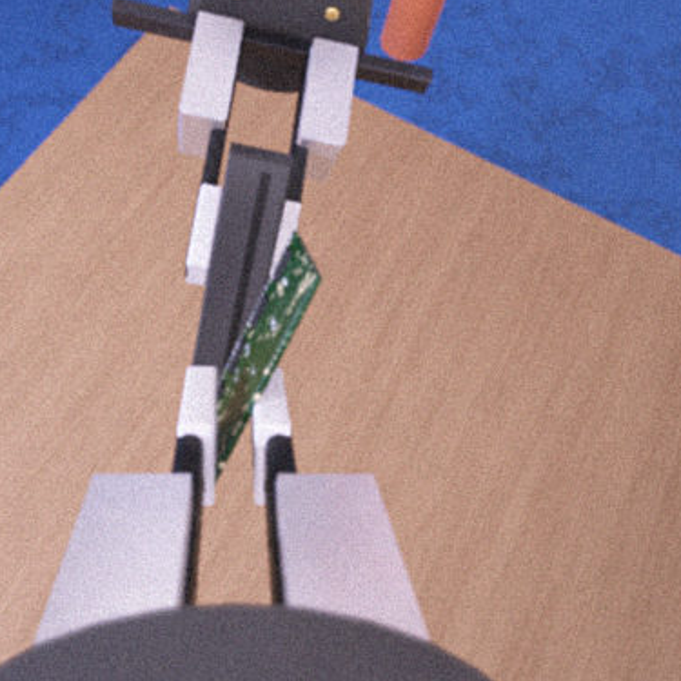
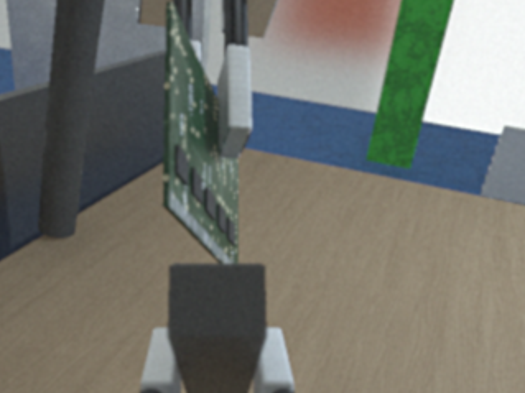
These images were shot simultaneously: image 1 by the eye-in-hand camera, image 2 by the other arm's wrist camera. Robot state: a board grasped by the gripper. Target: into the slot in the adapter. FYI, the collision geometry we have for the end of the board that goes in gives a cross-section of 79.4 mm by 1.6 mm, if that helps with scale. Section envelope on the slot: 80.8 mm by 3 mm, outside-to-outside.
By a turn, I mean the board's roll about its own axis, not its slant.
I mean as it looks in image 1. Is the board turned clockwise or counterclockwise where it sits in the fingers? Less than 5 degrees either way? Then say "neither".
Clockwise
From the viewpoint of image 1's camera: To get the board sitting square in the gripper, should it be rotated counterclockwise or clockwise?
Counterclockwise
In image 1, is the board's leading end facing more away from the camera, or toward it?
Away
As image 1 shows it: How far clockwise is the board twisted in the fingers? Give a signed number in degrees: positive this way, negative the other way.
24.6
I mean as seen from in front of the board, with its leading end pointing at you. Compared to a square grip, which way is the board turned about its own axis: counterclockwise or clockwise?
Counterclockwise
